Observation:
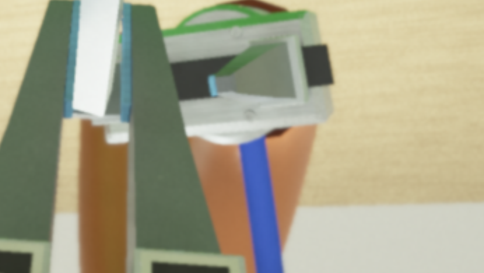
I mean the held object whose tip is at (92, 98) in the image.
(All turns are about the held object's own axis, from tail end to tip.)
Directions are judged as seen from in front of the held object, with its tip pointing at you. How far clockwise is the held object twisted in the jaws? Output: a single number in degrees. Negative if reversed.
-13
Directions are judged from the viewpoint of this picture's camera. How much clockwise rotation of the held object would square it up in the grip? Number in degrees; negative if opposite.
-13
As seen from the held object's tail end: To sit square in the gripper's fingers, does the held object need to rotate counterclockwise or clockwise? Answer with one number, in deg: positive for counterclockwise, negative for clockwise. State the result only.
13
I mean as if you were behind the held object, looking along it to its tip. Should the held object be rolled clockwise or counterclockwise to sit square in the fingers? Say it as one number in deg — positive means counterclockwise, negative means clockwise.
13
